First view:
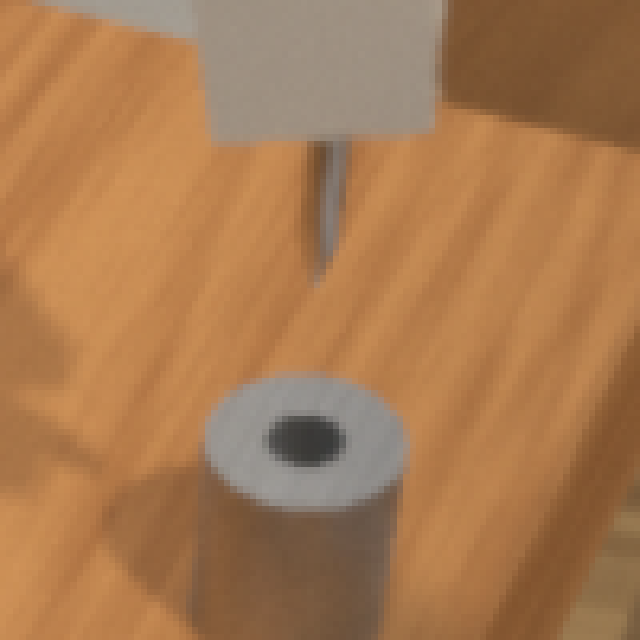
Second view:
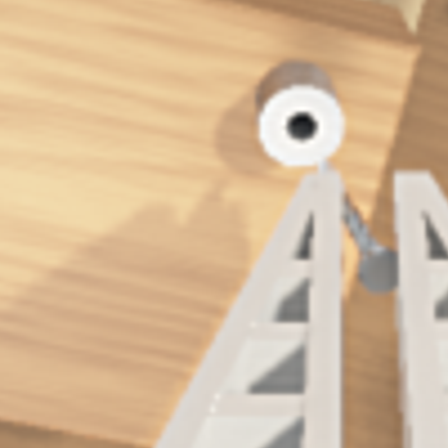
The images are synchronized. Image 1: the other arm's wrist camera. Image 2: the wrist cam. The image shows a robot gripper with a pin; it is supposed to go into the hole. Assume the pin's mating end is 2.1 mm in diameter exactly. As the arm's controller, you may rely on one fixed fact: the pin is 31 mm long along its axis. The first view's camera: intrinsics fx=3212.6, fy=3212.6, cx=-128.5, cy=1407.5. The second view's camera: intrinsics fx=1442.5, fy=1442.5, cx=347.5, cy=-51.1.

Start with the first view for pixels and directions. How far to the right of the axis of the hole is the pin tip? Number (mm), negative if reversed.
-0.5
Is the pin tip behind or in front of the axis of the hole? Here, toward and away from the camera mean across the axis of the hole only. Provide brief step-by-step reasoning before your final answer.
The first view: tip at (313, 287), hole at (305, 440)
The second view: tip at (320, 160), hole at (301, 126)
Let g be the gap along the axis, d the offset away from the first view's camera, and s the offset to the right in the first view
s ≈ -0.5 mm
In the first view it looks 7.1 mm out along the axis: 0.77 g + 0.64 d = 7.1
In the second view it looks 1.5 mm across the axis (right is positive): -0.99 d + 0.17 s = 1.5
Solving: g = 10.6 mm, d = -1.6 mm
Final answer: in front
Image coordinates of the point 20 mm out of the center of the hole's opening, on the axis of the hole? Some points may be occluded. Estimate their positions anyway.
(346, 93)
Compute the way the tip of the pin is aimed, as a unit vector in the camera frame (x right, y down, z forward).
[0.04, 0.45, 0.89]
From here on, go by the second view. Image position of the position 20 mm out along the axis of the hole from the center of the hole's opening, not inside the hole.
(313, 187)
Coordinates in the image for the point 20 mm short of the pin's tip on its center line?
(358, 228)
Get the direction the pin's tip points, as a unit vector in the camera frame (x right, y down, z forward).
[-0.21, -0.22, 0.95]
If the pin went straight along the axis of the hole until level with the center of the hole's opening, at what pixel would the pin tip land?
(314, 130)
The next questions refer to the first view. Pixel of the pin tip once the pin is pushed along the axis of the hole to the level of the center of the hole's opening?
(293, 460)
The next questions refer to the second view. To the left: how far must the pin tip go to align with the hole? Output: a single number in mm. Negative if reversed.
1.4
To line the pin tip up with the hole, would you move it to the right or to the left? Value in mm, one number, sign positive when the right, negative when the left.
-1.4
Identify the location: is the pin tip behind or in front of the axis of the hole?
behind
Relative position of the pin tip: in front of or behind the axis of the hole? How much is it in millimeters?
0.8 mm behind
